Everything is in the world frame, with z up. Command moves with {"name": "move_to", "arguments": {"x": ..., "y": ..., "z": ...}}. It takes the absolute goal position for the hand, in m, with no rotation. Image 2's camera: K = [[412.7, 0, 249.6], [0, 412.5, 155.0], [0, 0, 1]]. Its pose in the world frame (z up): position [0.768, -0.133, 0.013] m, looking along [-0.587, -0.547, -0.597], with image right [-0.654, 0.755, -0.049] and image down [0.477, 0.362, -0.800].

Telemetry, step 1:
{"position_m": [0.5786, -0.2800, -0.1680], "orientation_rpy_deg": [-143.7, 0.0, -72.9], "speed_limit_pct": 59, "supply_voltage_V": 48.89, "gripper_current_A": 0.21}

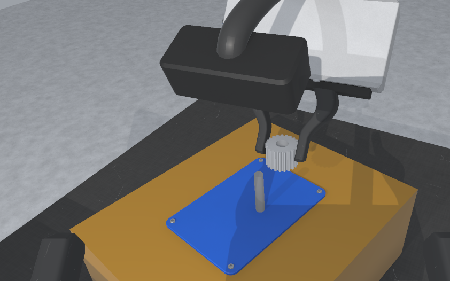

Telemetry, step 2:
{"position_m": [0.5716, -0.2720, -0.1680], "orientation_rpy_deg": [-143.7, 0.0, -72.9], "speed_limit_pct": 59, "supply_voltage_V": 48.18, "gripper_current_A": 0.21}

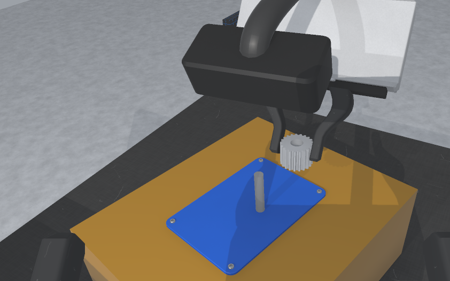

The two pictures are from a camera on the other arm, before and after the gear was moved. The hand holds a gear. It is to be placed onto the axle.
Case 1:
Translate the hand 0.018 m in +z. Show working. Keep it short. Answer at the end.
Now at [0.5716, -0.2720, -0.1680]
Move by [0.0000, 0.0000, 0.0180]
x: 0.5716 + 0.0000 = 0.5716
y: -0.2720 + 0.0000 = -0.2720
z: -0.1680 + 0.0180 = -0.1500
Answer: {"name": "move_to", "arguments": {"x": 0.5716, "y": -0.2720, "z": -0.1500}}
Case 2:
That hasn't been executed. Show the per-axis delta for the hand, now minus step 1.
[-0.0070, 0.0080, 0.0000]
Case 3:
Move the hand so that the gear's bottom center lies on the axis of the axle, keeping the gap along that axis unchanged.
{"name": "move_to", "arguments": {"x": 0.5998, "y": -0.2849, "z": -0.1680}}
